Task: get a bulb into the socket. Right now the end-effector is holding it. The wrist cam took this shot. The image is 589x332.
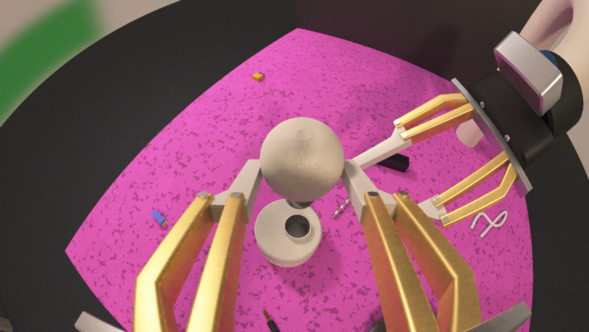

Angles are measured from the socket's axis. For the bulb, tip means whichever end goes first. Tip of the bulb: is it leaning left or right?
Right.
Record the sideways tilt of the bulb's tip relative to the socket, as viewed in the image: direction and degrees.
Right, 2°
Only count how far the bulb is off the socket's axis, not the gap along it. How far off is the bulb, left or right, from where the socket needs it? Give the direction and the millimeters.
3.6 mm left
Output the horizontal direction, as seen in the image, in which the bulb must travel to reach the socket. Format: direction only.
right
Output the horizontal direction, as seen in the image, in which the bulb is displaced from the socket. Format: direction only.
left
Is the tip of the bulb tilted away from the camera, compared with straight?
Yes
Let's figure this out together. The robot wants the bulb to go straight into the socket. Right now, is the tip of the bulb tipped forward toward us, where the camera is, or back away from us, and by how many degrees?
Back away from us, 8 degrees.
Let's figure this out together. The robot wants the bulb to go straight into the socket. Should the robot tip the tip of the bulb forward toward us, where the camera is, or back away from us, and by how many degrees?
Forward toward us, 8 degrees.
